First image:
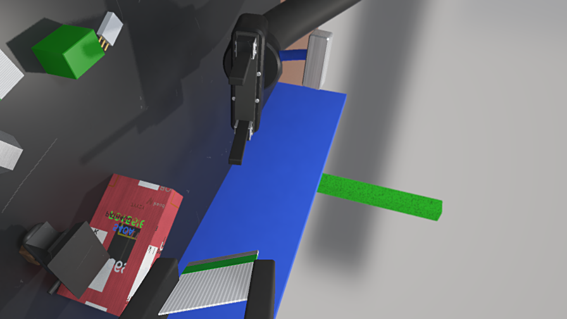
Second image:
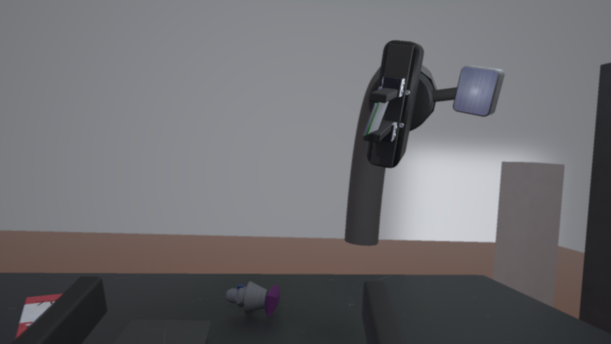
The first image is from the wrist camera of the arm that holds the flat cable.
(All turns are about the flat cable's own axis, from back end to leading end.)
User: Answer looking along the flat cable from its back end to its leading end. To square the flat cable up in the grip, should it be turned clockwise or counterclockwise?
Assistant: Clockwise

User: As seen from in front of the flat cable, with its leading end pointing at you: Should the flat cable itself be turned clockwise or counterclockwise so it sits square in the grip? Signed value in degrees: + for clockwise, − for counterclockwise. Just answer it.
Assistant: -11.8

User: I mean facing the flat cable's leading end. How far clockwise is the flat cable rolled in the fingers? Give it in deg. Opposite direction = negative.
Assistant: 11.8
